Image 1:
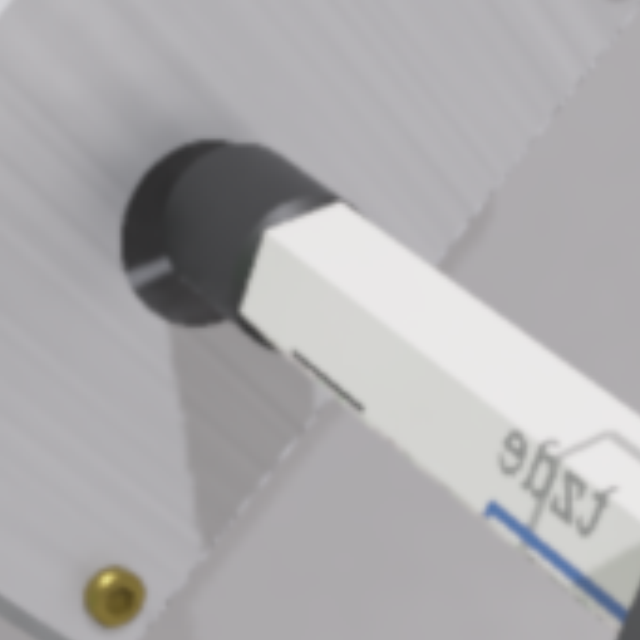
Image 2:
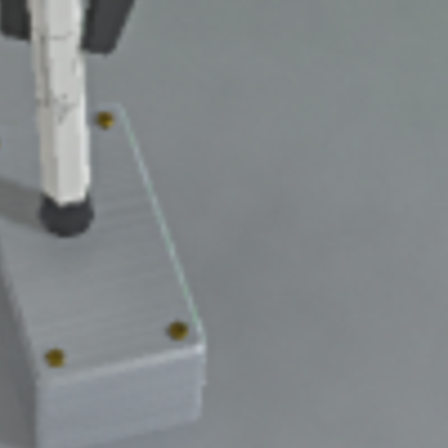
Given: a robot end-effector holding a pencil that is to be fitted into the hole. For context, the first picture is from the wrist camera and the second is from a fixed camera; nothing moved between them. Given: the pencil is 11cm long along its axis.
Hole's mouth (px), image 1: (206, 235)
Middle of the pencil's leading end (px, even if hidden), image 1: (228, 215)
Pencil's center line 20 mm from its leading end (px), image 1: (394, 344)
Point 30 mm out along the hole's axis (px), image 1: (491, 389)
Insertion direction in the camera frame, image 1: [-0.66, -0.43, 0.61]
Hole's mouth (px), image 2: (65, 214)
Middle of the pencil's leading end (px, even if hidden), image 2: (68, 219)
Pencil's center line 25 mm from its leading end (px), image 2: (63, 142)
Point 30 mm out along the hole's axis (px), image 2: (68, 131)
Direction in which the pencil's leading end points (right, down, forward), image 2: [0.04, 0.75, 0.66]
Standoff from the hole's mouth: 1 mm
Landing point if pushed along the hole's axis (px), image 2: (68, 220)
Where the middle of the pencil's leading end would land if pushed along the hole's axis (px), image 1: (223, 212)
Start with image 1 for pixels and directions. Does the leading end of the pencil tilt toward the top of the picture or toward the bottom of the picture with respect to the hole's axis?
Up
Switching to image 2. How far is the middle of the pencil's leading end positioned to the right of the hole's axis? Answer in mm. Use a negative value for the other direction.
1
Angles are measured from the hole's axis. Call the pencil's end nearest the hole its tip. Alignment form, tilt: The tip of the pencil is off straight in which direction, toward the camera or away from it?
The tip is off straight by 5° toward the camera.
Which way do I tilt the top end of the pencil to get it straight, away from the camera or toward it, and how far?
Toward the camera, 5 degrees
